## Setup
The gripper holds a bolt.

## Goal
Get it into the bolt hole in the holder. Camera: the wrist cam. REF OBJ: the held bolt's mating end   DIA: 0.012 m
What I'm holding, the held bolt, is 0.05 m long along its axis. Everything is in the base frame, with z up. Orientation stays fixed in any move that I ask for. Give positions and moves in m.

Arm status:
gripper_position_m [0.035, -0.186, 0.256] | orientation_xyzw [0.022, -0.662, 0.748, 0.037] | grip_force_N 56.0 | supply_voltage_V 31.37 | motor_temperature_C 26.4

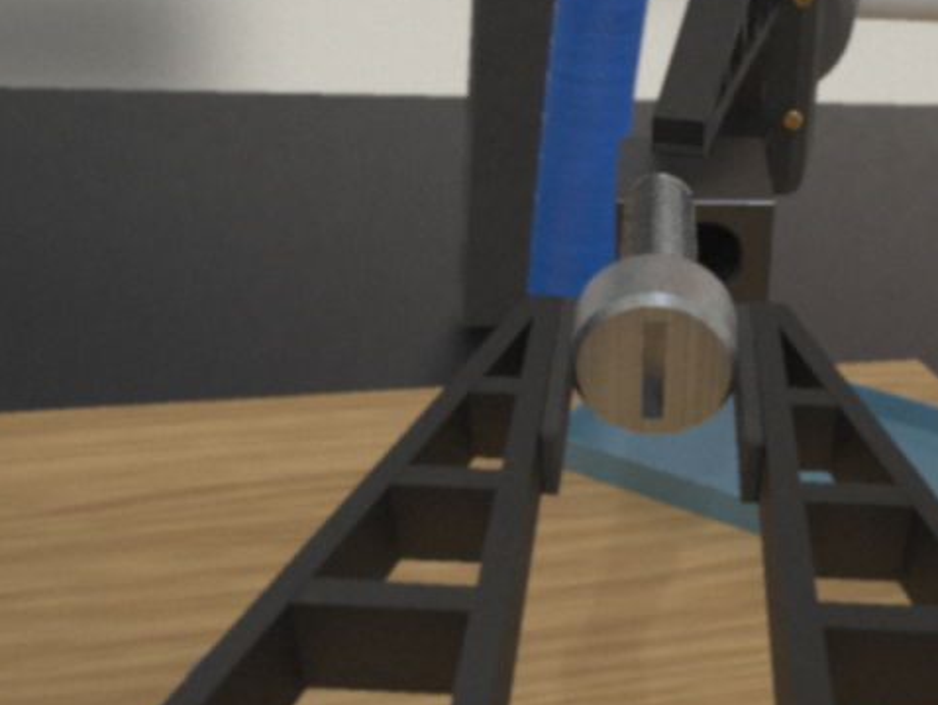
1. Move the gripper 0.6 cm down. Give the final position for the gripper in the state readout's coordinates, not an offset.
[0.035, -0.186, 0.250]
